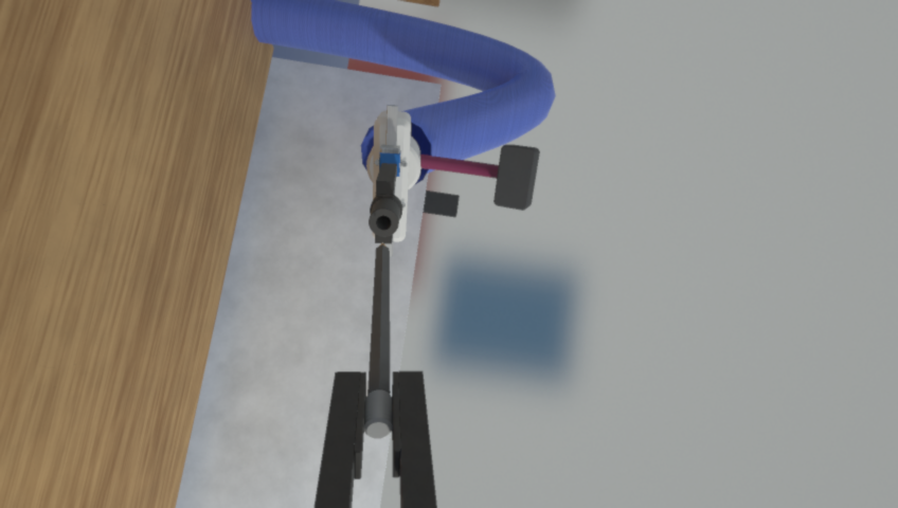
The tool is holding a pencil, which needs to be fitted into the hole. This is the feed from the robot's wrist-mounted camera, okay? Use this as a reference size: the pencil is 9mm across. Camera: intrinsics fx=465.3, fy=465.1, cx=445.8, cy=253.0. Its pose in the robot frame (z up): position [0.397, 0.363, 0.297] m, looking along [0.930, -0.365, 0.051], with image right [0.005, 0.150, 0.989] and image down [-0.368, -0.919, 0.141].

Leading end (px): x=382, y=243
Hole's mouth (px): x=383, y=222
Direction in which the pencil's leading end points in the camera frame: [-0.11, -0.42, 0.90]
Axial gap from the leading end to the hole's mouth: 10 mm
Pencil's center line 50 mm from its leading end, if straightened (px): x=376, y=278
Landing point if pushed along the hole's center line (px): x=383, y=237

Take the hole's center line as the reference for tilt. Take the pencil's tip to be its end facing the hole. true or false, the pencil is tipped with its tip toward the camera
true

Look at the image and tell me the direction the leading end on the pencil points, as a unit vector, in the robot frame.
[0.99, 0.04, -0.13]

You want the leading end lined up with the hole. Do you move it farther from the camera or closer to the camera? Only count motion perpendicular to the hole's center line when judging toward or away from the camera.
Closer

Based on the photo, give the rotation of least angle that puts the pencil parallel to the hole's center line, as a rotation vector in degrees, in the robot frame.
[0, -3, -2]

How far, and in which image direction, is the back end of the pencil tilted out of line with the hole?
4° to the right

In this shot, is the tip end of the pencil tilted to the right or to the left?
It's tilted to the left.
